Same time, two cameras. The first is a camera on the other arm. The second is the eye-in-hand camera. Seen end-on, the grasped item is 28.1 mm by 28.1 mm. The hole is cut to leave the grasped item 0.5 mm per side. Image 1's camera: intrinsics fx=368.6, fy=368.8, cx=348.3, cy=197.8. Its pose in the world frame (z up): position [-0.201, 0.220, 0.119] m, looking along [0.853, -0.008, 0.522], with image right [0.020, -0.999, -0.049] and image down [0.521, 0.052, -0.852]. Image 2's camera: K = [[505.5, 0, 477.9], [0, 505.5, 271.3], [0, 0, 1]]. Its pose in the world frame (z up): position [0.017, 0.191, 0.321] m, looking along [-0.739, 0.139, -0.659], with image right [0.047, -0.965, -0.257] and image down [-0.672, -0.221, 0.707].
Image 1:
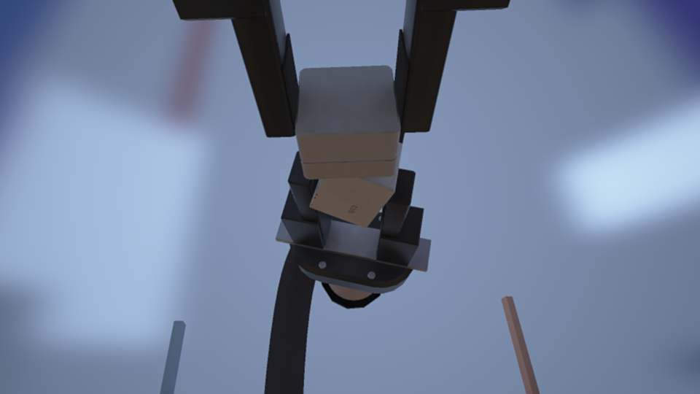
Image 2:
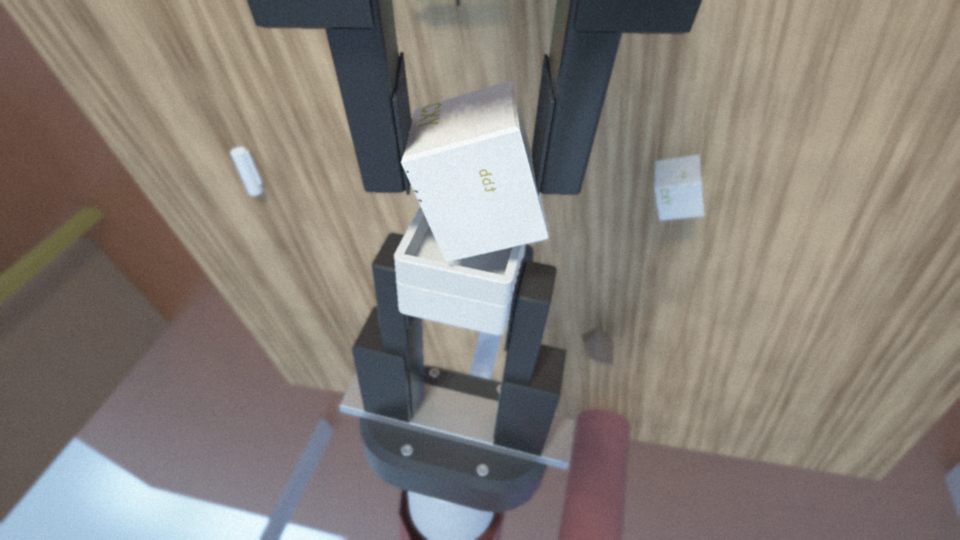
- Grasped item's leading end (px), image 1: (369, 153)
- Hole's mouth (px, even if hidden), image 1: (348, 144)
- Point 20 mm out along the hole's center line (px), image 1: (349, 174)
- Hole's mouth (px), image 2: (466, 231)
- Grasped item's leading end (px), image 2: (495, 221)
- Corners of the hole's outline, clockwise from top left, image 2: (434, 194), (522, 211), (504, 275), (403, 254)
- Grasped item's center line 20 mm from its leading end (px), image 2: (475, 161)
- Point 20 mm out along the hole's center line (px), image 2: (469, 175)
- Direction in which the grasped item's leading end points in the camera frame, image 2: [0.29, 0.72, 0.63]
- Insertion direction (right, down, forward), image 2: [-0.06, 0.70, 0.71]
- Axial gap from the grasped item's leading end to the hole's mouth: 6 mm
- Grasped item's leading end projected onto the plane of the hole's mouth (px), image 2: (493, 238)
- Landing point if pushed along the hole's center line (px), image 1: (369, 142)
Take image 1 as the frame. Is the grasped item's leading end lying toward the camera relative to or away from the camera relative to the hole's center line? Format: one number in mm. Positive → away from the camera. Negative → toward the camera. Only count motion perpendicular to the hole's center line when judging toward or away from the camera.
1
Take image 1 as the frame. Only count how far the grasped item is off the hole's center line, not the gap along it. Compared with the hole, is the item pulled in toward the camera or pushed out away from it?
Pushed out
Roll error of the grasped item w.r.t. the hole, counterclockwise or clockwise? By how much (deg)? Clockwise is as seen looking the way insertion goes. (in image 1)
Counterclockwise, 14 degrees
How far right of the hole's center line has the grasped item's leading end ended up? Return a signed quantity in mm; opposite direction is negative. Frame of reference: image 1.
8
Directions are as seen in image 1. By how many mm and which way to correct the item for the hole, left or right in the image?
8 mm left
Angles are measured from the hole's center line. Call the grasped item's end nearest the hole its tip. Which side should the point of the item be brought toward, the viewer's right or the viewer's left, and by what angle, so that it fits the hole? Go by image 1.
The viewer's left, 20°
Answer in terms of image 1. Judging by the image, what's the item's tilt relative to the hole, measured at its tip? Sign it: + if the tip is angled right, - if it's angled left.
20°
